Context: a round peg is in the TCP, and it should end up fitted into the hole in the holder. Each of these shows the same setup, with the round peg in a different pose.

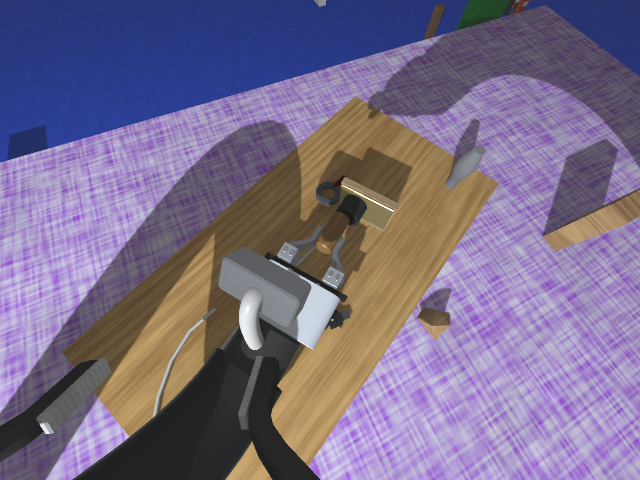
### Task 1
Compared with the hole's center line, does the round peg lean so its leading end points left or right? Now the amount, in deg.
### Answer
left, 1.2°
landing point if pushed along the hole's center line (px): [342, 216]

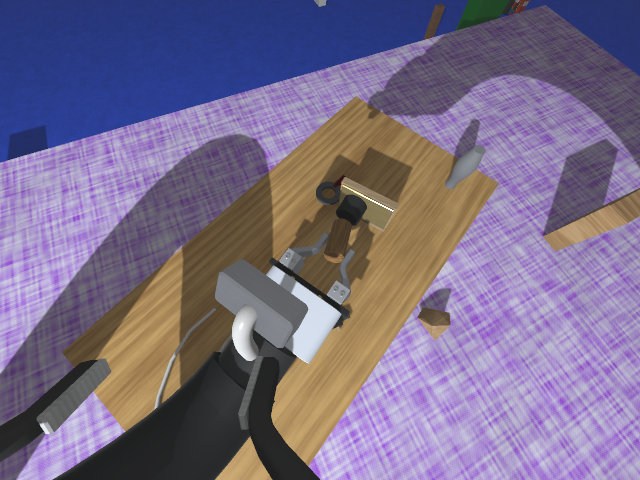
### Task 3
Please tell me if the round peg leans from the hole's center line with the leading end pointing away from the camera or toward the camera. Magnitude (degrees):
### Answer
away, 14.4°
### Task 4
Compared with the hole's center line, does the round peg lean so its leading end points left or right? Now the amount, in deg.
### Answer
left, 13.2°
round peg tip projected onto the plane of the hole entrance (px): [346, 217]

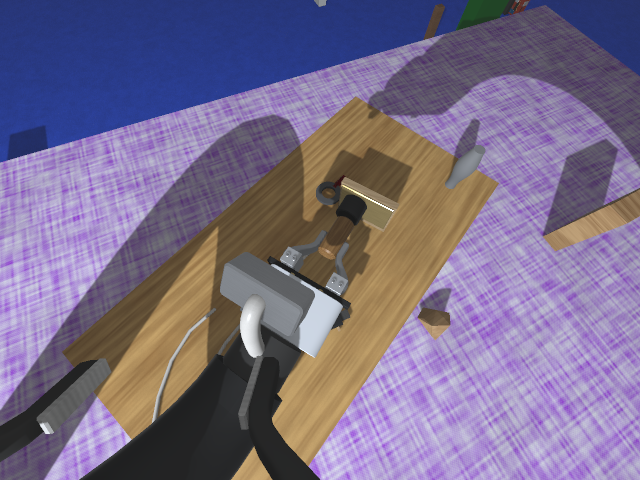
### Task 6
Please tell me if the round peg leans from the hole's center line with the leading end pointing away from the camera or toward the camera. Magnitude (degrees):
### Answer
0.0°
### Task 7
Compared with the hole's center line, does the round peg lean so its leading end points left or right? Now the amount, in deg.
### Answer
0.0°
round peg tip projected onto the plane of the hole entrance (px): [348, 218]
